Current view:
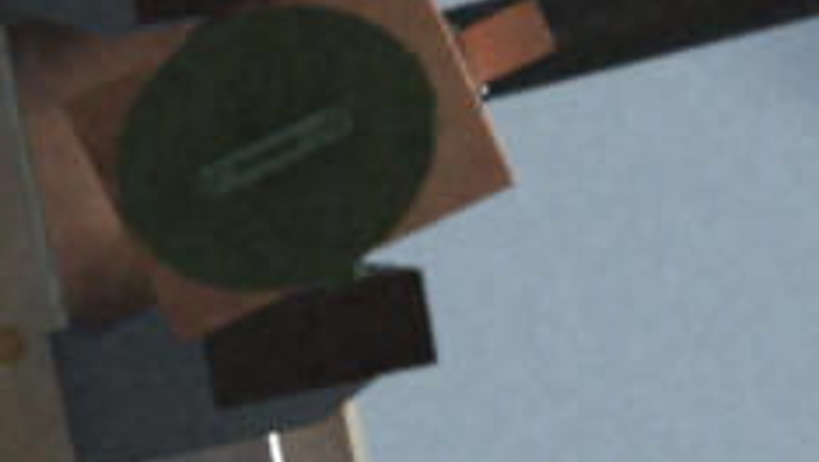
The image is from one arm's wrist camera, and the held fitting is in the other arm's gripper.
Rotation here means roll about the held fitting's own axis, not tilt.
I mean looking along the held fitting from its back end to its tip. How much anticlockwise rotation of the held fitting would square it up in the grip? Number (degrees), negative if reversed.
15

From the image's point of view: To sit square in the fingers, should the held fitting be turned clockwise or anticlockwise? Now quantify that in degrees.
Clockwise, 15 deg

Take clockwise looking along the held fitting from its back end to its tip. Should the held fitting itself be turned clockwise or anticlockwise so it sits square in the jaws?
Anticlockwise

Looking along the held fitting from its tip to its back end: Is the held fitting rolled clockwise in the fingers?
No
